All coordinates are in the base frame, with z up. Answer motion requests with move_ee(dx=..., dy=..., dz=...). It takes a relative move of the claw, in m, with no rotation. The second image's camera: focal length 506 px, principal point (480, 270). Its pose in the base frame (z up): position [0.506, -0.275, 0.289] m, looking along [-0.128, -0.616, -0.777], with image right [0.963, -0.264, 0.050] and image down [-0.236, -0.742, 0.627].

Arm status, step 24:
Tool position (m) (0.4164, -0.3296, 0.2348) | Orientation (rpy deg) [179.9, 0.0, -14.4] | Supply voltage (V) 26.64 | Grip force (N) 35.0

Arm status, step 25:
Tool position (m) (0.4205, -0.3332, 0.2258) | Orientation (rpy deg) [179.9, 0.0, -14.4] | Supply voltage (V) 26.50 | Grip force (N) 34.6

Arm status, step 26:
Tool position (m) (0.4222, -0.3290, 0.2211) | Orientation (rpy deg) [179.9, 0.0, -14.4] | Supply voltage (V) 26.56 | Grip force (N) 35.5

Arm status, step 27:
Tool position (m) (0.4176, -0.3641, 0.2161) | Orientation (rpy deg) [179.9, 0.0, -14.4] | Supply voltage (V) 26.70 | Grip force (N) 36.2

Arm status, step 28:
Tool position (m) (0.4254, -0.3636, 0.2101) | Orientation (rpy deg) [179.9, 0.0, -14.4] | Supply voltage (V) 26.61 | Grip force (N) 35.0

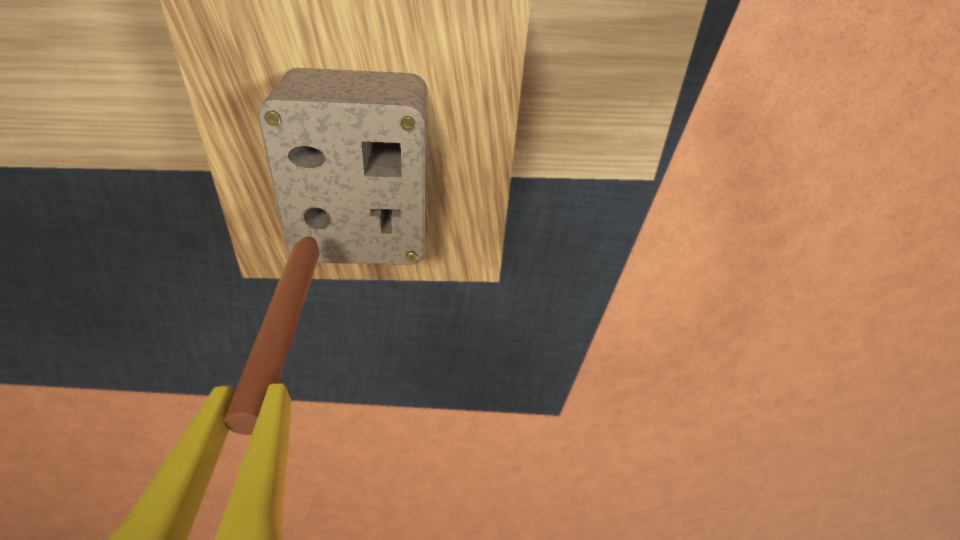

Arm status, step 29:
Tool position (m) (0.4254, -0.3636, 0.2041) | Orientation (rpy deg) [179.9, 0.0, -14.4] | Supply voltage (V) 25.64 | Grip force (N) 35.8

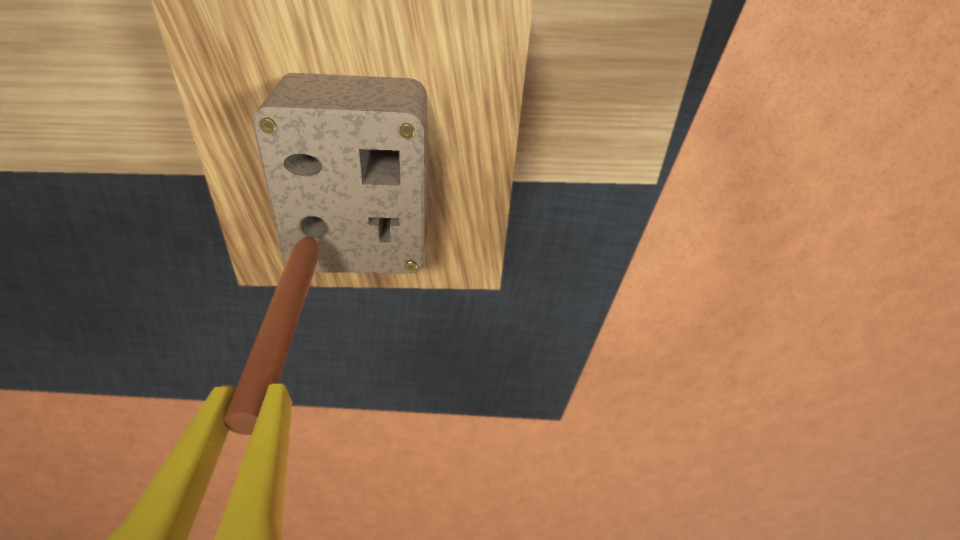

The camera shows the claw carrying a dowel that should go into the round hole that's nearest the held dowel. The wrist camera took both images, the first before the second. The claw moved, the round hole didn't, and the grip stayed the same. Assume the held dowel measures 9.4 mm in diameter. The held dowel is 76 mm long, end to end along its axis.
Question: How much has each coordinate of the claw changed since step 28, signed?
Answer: (0.0000, 0.0000, -0.0060)
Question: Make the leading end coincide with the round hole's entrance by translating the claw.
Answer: move_ee(dx=-0.0001, dy=0.0002, dz=-0.0087)
